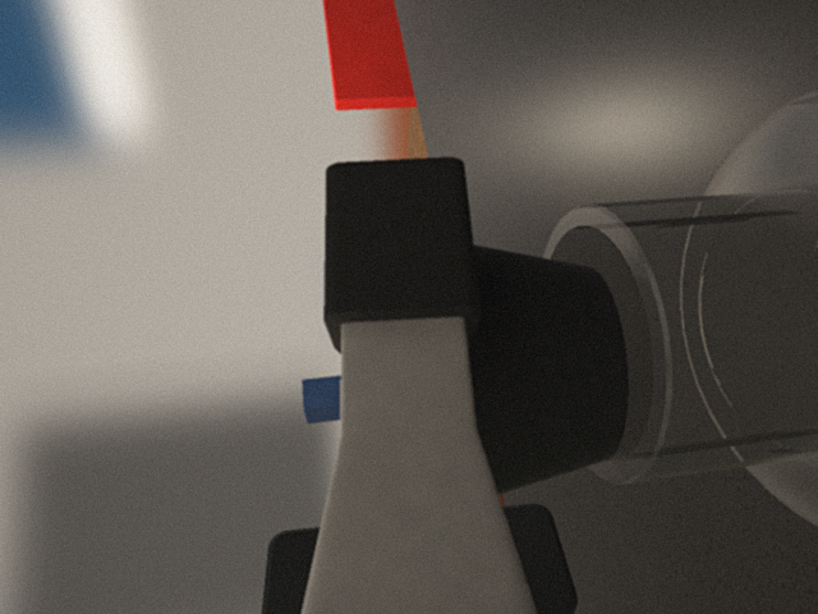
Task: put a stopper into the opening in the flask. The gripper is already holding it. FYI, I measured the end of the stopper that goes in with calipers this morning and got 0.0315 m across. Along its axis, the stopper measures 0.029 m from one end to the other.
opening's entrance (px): (586, 342)
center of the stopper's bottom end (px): (589, 361)
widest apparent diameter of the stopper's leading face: 195 px
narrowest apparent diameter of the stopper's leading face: 64 px
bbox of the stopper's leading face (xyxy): [562, 266, 628, 460]
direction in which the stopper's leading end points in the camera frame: [1.00, -0.05, 0.01]
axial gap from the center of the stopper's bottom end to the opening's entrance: 1.8 mm
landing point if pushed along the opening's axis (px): (602, 360)

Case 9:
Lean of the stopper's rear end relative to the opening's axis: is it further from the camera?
yes

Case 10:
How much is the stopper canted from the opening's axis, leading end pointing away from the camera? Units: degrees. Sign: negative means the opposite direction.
-7

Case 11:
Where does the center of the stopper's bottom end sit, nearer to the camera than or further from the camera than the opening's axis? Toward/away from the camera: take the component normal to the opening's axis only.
nearer

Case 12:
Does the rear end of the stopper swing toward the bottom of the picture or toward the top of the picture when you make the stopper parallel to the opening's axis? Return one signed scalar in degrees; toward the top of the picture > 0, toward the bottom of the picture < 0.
-3

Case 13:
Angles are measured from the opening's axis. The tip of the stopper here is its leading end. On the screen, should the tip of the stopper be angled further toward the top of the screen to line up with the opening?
Yes

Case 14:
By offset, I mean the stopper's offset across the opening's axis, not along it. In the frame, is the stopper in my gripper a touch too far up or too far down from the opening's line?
down

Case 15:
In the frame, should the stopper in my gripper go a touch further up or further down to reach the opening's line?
up
